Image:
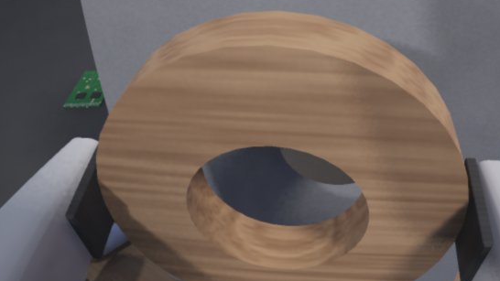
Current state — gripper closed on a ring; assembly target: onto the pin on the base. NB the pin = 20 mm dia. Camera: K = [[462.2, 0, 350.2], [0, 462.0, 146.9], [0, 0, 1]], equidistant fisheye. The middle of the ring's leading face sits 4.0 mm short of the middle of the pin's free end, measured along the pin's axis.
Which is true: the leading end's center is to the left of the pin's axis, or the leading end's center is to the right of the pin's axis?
left
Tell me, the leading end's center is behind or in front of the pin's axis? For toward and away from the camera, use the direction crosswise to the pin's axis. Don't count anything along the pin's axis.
behind
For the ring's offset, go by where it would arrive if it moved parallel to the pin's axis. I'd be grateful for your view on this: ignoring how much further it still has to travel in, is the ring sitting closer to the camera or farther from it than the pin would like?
farther
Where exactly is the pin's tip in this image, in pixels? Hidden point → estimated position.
(336, 143)
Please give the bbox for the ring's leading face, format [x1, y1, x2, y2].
[120, 11, 456, 270]
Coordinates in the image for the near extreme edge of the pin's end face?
(344, 95)
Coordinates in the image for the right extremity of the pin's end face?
(394, 149)
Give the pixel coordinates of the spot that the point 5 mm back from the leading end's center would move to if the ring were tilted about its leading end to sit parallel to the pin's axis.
(279, 193)
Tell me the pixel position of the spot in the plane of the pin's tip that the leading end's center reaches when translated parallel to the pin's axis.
(285, 156)
